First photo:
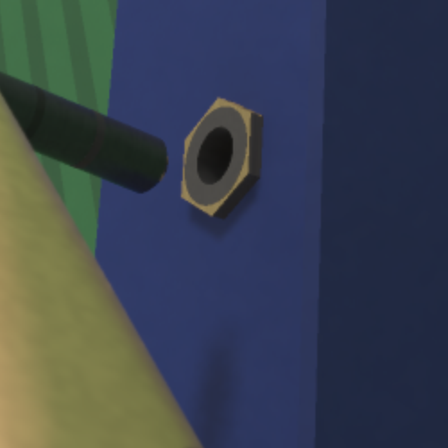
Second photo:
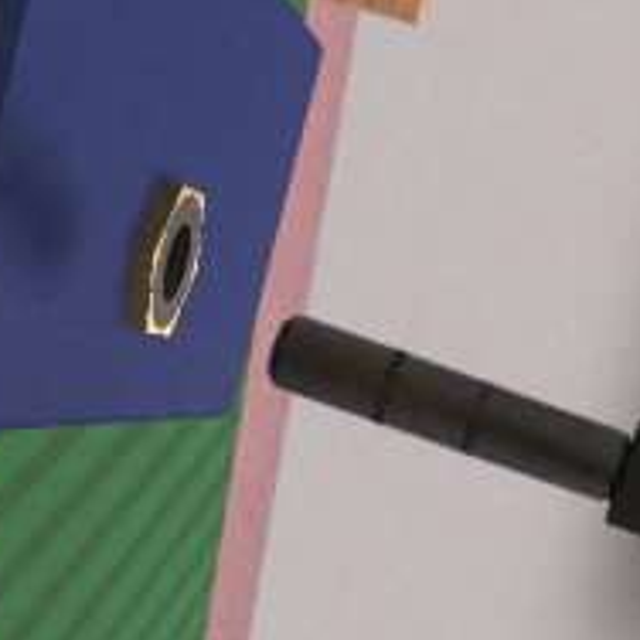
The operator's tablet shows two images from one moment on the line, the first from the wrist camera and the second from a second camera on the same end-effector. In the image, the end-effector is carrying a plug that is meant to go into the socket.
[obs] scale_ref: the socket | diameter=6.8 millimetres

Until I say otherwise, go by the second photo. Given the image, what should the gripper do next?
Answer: Tilt the plug's back end 5 degrees up in the image and 3 degrees towards the camera, pivoting on its tip. Shift the plug 5 mm up in the image and 5 mm away from the camera. Then slide it straight in.
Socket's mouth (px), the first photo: (215, 155)
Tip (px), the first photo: (154, 168)
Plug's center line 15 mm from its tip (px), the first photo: (39, 120)
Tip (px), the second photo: (276, 346)
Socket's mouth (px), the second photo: (176, 262)
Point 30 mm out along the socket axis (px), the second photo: (527, 357)
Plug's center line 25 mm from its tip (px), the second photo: (568, 450)
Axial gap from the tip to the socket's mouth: 11 mm
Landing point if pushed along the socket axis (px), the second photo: (145, 311)
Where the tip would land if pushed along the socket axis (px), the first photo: (237, 193)
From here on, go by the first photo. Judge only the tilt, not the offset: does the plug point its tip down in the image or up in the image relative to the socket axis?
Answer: Down
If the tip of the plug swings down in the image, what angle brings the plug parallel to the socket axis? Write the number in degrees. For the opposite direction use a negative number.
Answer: -5
